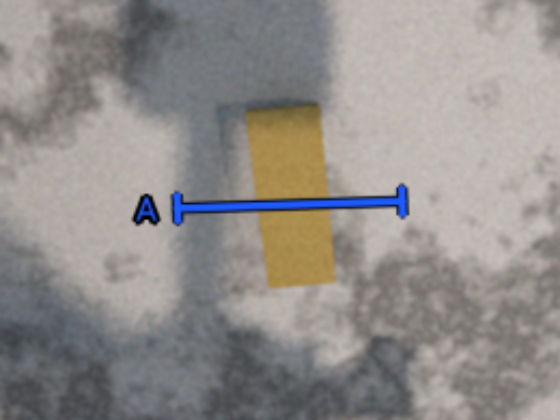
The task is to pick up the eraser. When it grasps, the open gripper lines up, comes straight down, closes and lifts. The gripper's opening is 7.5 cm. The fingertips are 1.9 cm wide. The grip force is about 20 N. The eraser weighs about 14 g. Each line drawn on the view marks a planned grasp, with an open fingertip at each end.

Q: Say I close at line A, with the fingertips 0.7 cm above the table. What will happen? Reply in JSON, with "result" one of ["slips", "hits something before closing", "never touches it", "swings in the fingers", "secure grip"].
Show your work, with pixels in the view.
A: Open fingertips: (177, 208) and (402, 201)
Way in: clear.
The fingers overlap it by 0.6 cm from their tips.
Width at the pads: 2.3 cm
Once gripped, the pads press on it head-on.
Weight: about 14 g
Center of mass: (293, 198), 0.2 cm horizontally from the middle of where it's gripped
The pads can hold that.
Answer: {"result": "secure grip"}
